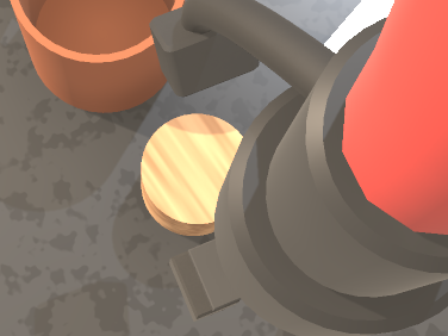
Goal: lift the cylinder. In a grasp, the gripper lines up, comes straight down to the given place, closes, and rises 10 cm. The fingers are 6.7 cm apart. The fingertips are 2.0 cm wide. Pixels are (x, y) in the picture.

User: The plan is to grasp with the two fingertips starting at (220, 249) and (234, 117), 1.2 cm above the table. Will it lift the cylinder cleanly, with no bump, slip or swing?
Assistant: Yes.
